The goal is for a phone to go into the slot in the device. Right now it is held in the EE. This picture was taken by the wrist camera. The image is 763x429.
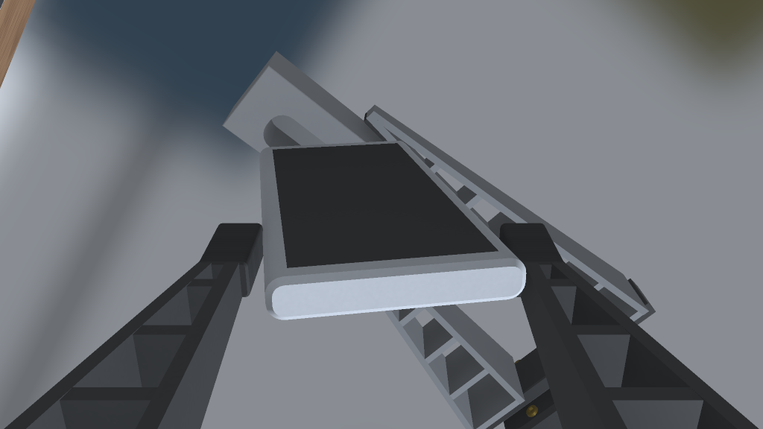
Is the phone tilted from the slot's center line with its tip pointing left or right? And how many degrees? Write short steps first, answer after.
Tip at (334, 155)
50 mm back along its center line: (355, 198)
If it were straight, that would be at (330, 217)
The difference has a component of 24.0 px right
At about 3.71 px/mm, that's 24.0 / 3.71 = 6.5 mm
Its rear end leans asin(6.5 / 50) = 7° that way, so its tip points left
So: 7° left
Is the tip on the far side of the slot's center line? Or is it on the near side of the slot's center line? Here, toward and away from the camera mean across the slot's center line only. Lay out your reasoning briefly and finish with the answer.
Tip at (334, 155), slot at (331, 170)
Gap along the axis ≈ 5.3 mm
Pushed straight in, it lands at (335, 150)
Its miss has a component of 20.5 px to the near side
Scale that way ≈ 2.71 px/mm
Offset = 20.5 / 2.71 = 7.6 mm
So: near side
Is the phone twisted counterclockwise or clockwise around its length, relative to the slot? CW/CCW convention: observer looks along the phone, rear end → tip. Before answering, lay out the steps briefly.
Across its tip, its midline runs from (263, 159) to (403, 152)
Matched to the slot, that would run from (277, 112) to (387, 195)
So it's rolled about 40° counterclockwise
So: counterclockwise
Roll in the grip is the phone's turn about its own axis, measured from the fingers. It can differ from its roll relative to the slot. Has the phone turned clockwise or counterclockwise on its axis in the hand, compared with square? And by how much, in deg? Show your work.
Across its tip, its midline runs from (263, 159) to (403, 152)
Square in the fingers, that would run from (263, 158) to (403, 152)
So it's rolled about 1° counterclockwise
So: 1° counterclockwise
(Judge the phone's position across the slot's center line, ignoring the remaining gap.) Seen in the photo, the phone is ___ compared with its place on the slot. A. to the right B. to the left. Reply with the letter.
A
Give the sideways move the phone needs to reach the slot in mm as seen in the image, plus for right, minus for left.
-0.7 mm
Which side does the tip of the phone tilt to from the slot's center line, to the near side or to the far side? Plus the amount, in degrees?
7° to the far side
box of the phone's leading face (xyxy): [263, 143, 403, 167]
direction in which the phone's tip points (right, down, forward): [-0.18, -0.31, 0.93]
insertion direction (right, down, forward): [-0.04, -0.41, 0.91]
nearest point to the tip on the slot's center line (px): (330, 176)
